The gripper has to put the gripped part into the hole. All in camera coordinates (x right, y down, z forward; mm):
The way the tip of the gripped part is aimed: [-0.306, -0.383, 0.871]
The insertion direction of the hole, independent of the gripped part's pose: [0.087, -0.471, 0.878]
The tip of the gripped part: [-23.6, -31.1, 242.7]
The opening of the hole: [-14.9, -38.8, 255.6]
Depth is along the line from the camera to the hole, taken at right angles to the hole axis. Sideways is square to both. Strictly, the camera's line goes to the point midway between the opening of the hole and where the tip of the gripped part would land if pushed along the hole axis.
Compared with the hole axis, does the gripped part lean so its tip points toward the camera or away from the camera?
away

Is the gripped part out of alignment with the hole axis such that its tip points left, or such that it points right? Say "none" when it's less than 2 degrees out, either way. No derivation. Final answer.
left

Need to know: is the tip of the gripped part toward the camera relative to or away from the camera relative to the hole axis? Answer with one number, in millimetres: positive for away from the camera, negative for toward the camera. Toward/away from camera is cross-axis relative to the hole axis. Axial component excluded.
4

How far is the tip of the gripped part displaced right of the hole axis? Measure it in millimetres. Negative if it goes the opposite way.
-6
